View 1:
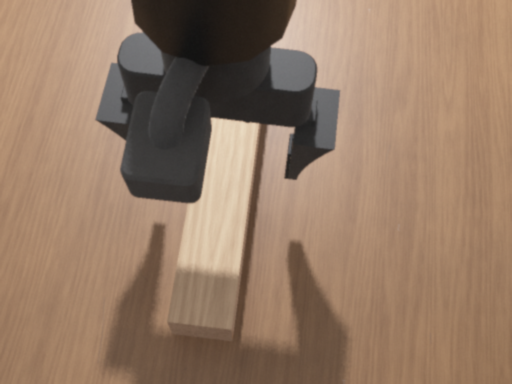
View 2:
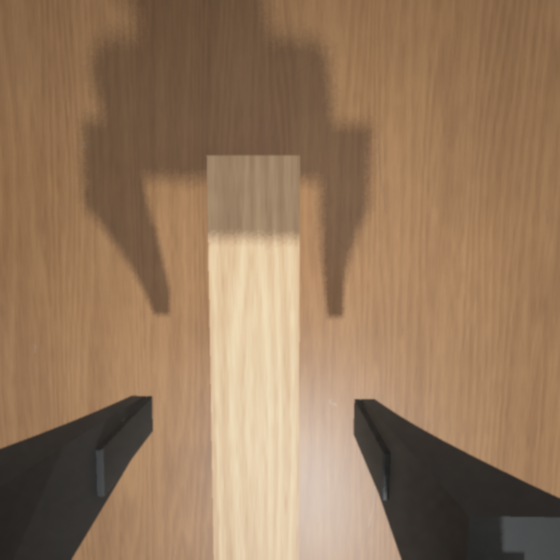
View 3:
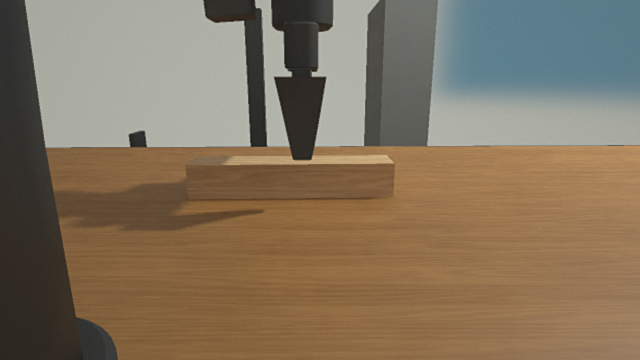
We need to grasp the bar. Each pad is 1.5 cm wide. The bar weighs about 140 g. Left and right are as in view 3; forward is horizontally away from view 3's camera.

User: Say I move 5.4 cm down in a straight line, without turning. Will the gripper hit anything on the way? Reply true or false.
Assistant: true
